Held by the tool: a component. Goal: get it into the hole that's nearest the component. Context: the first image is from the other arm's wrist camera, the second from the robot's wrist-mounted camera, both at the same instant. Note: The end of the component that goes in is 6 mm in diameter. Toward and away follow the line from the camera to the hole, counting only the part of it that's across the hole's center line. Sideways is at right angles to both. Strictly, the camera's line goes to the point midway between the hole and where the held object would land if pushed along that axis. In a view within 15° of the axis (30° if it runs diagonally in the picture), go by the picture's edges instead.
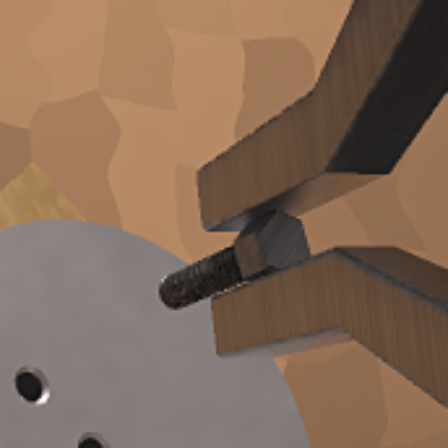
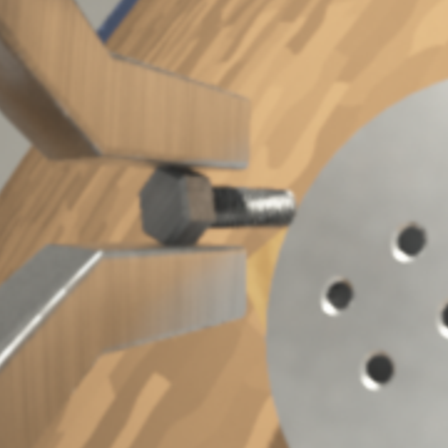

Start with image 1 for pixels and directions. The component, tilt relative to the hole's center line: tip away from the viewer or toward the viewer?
Away
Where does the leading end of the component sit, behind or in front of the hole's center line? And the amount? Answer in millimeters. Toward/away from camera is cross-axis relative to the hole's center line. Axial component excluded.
In front, 2.5 mm
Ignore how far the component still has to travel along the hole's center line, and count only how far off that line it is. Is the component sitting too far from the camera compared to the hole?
No
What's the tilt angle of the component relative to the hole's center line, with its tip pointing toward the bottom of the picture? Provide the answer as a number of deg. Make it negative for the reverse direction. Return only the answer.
-7
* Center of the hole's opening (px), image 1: [32, 385]
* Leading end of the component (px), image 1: [172, 292]
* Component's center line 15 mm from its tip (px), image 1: [239, 263]
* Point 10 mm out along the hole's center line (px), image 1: [63, 365]
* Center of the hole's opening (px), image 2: [409, 241]
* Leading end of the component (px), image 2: [282, 208]
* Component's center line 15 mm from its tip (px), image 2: [212, 206]
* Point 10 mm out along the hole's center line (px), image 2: [388, 234]
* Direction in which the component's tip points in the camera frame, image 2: [0.62, 0.02, 0.79]
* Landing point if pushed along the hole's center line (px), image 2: [398, 245]
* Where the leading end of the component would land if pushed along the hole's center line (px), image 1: [24, 390]
